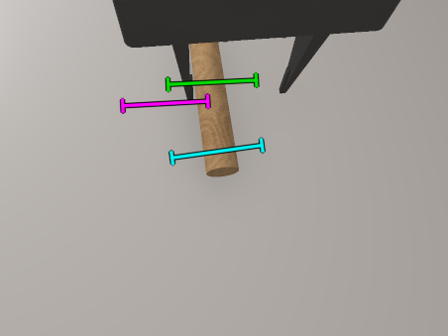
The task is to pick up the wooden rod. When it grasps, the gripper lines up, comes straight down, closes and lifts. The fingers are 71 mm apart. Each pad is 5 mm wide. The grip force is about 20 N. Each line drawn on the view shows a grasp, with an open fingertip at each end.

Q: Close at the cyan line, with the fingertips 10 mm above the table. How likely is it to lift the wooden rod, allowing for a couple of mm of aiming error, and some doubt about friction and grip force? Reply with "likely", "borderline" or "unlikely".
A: likely
